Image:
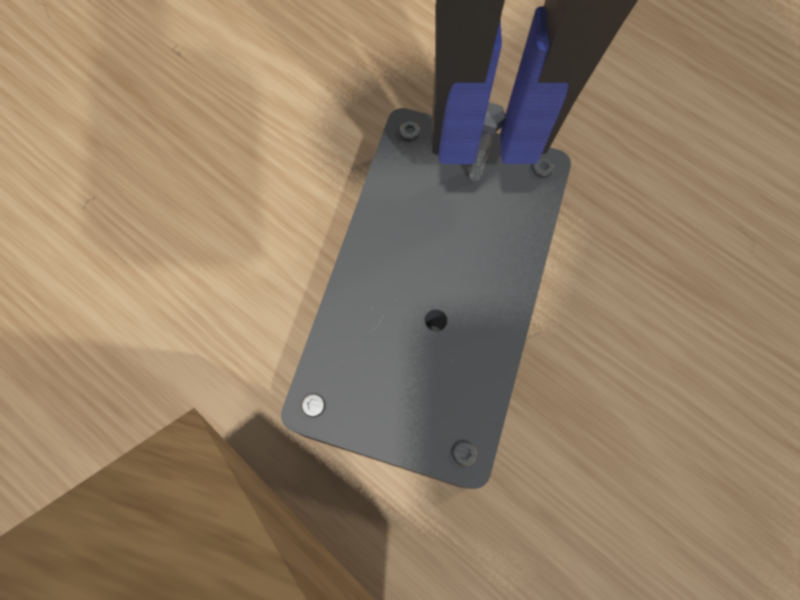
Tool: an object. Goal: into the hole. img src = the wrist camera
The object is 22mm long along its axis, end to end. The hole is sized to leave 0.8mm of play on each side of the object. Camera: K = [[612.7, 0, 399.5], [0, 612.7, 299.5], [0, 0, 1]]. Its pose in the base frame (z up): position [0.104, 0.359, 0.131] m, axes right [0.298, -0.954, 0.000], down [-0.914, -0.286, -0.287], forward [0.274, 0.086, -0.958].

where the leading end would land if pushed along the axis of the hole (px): (474, 175)
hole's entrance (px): (436, 320)
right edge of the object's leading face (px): (481, 176)
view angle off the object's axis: 29.7°
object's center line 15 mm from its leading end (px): (485, 134)
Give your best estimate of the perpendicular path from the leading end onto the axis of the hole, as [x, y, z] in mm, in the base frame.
[-32.3, -1.3, 0.0]
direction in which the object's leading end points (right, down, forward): [-0.03, 0.29, 0.96]
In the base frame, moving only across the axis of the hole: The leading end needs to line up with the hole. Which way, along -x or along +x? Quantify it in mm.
32.3 mm -x
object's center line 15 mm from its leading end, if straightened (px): (483, 135)
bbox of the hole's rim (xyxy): [424, 309, 447, 331]
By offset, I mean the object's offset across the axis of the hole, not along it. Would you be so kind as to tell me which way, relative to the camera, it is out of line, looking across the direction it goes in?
Away from the camera
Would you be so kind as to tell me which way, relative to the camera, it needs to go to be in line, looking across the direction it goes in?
Toward the camera
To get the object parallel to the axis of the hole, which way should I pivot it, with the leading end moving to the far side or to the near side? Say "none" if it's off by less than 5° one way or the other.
none
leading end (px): (474, 174)
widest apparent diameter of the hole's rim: 23 px
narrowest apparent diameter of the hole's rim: 22 px
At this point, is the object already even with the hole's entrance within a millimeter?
yes
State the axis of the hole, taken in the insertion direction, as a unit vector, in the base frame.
[0.00, 0.00, -1.00]
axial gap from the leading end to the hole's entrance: 0.2 mm
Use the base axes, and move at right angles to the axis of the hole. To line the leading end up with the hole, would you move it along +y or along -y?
-y
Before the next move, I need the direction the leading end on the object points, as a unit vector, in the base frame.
[-0.01, 0.02, -1.00]
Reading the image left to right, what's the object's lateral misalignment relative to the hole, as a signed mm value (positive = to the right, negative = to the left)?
+0.8 mm
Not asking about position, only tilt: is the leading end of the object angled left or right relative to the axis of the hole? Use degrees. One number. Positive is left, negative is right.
+1.3
